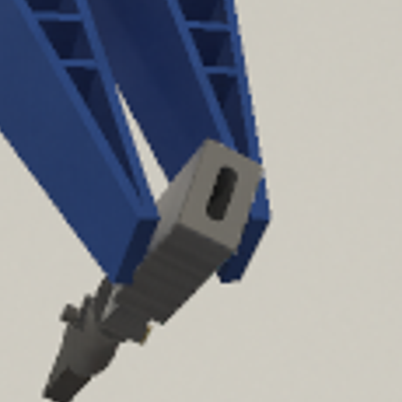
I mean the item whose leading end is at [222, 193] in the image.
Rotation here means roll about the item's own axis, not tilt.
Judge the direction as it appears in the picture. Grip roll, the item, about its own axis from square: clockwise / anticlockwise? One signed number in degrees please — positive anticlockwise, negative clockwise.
-30
